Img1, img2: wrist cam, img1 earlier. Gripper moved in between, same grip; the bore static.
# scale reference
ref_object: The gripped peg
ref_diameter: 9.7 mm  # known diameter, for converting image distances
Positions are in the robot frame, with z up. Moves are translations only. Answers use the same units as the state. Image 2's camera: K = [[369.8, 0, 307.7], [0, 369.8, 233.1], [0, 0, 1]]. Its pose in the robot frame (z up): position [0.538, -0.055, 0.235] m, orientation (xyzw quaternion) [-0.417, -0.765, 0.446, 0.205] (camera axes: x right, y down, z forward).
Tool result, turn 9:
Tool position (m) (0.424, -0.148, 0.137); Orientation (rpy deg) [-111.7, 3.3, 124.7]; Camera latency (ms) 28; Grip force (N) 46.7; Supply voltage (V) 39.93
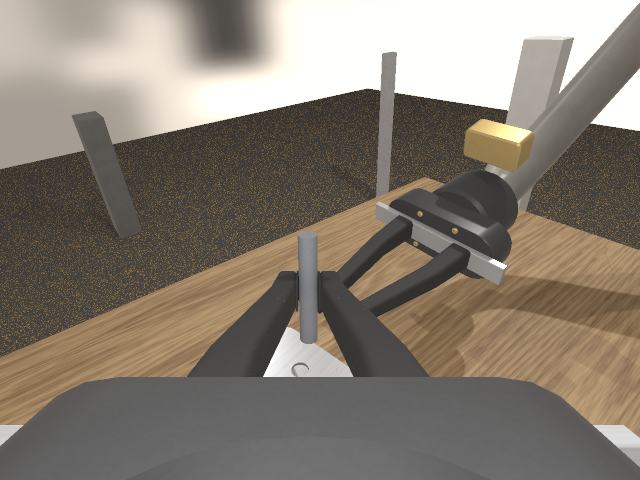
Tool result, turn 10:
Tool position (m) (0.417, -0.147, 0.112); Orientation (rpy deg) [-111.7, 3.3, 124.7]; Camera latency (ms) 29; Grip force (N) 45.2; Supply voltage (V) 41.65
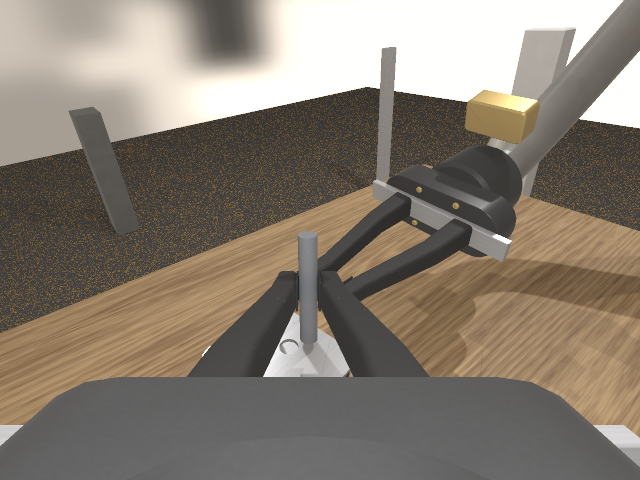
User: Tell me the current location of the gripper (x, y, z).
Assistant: (0.417, -0.147, 0.112)
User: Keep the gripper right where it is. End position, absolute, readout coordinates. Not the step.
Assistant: (0.417, -0.147, 0.112)
